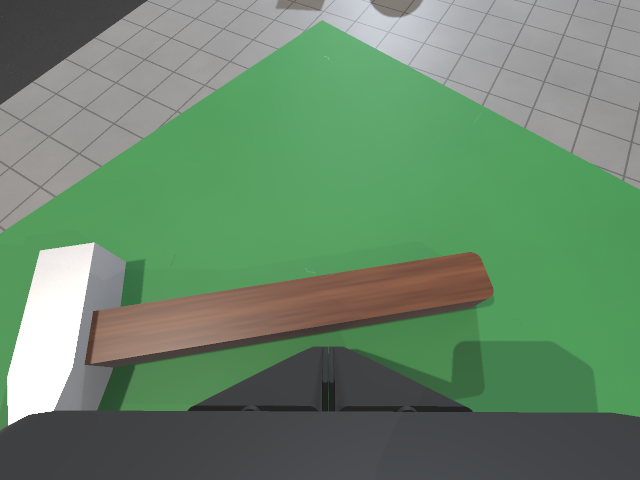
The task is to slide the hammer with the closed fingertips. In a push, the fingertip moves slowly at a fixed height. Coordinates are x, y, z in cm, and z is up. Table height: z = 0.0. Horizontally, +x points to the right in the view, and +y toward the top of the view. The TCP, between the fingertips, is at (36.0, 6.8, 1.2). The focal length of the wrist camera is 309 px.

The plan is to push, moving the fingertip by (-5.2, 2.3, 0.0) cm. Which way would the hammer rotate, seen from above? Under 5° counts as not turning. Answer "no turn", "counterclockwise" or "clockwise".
counterclockwise
